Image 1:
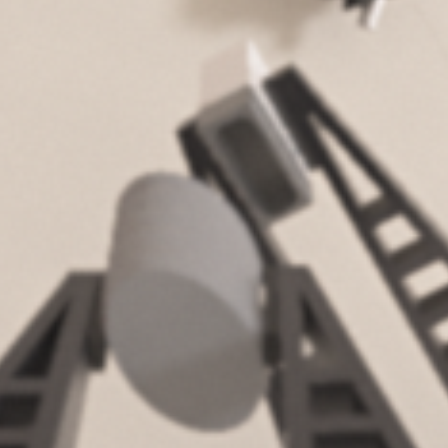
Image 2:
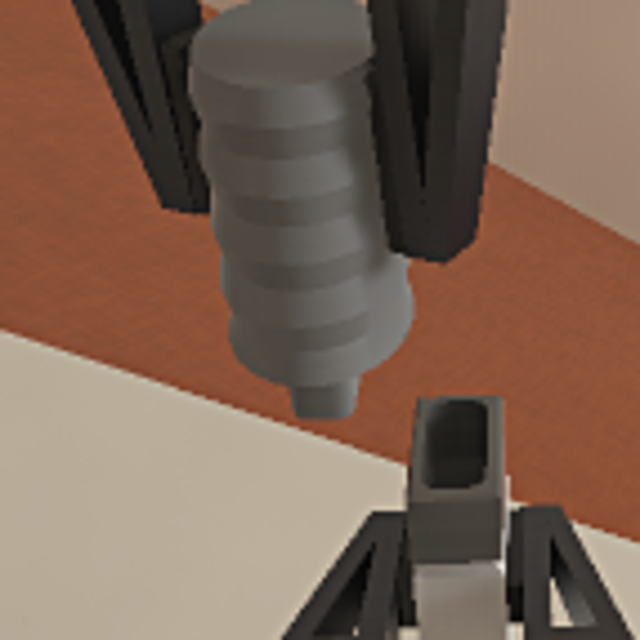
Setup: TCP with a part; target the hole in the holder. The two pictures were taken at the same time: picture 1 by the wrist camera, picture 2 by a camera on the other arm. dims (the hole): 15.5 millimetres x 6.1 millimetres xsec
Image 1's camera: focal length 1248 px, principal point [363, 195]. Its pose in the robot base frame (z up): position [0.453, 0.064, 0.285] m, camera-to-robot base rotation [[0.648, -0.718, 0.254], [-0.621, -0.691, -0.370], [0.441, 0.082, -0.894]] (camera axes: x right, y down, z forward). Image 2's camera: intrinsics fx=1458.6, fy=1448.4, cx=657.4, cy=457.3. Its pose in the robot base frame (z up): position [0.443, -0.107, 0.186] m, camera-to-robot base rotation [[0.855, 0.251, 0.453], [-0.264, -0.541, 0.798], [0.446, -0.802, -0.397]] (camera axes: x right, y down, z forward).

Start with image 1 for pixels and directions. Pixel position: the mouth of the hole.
[256, 167]
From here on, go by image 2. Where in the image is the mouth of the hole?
[455, 442]
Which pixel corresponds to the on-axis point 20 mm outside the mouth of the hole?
[440, 255]
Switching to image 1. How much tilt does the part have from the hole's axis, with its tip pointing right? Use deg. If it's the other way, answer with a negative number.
-1
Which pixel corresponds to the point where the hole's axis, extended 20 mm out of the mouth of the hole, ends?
[260, 228]
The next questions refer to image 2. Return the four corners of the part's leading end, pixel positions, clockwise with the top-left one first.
[310, 340], [366, 339], [352, 420], [291, 421]
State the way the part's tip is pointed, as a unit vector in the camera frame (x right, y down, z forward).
[-0.03, 0.82, 0.57]
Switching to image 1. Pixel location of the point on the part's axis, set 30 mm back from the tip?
[186, 343]
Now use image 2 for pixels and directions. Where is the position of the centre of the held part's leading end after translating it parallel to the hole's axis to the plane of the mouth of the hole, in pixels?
[340, 449]
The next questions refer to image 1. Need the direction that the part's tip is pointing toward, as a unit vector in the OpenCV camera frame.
[-0.12, -0.40, 0.91]
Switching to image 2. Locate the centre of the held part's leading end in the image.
[331, 378]
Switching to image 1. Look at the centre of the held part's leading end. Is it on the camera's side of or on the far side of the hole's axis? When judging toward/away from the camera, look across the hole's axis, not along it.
far side
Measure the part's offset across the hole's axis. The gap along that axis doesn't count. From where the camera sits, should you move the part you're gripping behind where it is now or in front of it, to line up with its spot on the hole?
In front
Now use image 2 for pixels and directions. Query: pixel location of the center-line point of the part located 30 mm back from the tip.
[292, 64]
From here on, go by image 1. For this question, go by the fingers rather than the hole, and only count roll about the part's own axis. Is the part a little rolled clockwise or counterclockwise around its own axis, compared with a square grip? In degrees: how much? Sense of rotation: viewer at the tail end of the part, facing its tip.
counterclockwise, 28°
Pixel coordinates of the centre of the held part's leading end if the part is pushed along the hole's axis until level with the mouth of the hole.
[190, 206]
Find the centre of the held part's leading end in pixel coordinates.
[189, 230]
